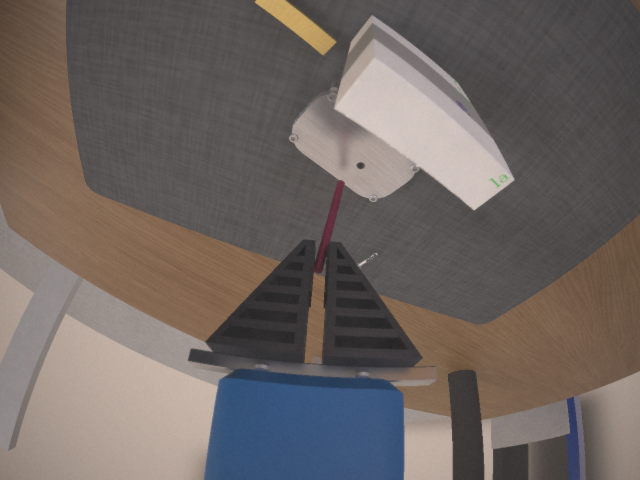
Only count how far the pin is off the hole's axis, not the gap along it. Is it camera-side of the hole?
No.
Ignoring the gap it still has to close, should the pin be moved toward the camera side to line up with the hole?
Yes
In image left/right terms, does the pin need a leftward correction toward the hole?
No
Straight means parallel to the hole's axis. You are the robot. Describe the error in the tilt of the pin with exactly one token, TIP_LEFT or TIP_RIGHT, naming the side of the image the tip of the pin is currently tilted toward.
TIP_RIGHT
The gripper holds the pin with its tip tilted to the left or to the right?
The tip is tilted to the right.
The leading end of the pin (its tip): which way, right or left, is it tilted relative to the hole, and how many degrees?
Right, 4°
